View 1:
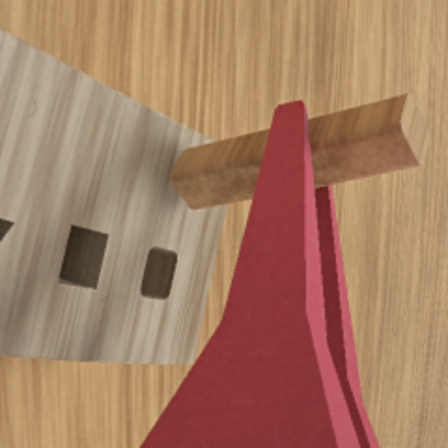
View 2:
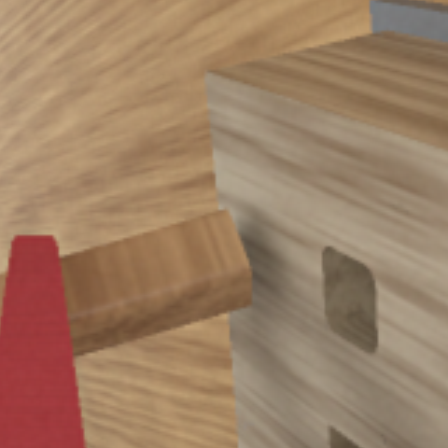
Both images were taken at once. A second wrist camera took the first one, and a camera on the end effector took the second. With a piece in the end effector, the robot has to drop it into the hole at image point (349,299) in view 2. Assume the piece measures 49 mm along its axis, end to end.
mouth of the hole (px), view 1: [159, 273]
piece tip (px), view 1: [190, 179]
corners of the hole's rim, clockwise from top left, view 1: [150, 244], [179, 252], [168, 300], [138, 296]
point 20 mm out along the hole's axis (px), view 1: [244, 293]
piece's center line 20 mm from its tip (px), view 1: [272, 161]
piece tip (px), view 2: [239, 257]
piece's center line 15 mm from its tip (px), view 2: [123, 291]
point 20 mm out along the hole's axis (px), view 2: [188, 353]
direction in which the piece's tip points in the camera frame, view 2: [0.96, -0.27, -0.05]
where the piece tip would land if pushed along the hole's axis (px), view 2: [258, 251]
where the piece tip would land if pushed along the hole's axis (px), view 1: [179, 177]
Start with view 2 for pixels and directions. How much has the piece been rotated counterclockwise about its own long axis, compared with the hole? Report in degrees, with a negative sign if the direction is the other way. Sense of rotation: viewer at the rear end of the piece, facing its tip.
-36
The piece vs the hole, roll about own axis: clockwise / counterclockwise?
clockwise
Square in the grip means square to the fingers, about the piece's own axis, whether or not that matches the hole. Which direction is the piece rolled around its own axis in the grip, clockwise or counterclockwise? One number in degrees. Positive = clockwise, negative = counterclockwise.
+11
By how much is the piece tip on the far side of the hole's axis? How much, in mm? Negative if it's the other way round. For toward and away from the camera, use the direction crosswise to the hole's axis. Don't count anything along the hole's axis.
+18.4
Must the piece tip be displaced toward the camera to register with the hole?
yes
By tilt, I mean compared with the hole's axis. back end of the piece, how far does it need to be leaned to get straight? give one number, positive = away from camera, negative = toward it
-17°
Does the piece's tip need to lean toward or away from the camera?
It needs to lean away from the camera.
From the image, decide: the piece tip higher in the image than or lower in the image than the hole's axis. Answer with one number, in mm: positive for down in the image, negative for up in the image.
-8.6
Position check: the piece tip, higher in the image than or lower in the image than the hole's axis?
higher
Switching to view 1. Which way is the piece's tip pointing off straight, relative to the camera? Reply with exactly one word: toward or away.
away
